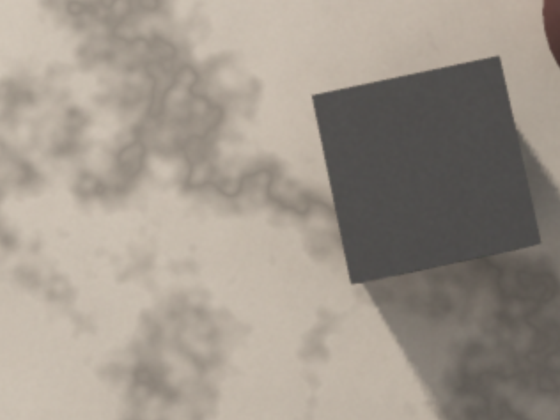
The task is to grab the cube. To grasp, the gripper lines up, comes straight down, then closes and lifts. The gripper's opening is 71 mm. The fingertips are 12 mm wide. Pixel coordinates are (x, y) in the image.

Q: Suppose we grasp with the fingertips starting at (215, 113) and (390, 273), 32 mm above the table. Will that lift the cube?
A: No
